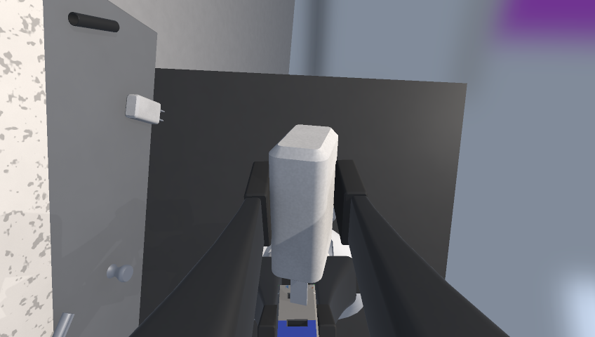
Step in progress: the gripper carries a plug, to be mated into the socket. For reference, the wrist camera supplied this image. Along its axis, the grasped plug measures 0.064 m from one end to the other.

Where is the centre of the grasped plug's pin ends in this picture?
[302, 290]

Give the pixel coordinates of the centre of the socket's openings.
[296, 308]

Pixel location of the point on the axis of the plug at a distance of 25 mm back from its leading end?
[304, 238]

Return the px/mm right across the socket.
2.6

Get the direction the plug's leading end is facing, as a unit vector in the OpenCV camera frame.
[-0.01, 0.92, 0.40]

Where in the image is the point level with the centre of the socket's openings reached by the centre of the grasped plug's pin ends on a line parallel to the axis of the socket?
[302, 300]

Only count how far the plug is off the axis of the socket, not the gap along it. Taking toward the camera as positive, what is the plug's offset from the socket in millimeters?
-4 mm

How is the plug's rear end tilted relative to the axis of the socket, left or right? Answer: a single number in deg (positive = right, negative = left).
0.8

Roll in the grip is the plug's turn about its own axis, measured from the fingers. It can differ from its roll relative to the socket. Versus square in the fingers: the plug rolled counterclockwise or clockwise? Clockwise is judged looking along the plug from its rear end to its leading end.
Clockwise

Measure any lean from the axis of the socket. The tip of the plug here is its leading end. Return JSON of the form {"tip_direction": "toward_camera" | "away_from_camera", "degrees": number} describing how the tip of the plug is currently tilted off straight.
{"tip_direction": "toward_camera", "degrees": 1.6}

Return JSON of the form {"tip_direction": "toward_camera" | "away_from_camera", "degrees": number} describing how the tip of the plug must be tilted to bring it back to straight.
{"tip_direction": "away_from_camera", "degrees": 1.6}

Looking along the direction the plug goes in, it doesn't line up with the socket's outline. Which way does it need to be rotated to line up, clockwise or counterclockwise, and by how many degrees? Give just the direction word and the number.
counterclockwise 14.6

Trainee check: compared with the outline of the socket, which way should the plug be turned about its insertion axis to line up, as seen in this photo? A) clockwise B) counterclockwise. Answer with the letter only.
B

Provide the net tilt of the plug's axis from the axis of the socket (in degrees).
1.8
